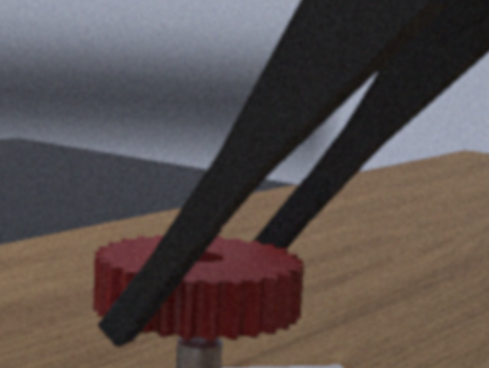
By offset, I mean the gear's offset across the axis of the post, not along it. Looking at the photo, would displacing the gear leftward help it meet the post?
No
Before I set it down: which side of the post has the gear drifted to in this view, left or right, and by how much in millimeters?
Left, 1.2 millimeters
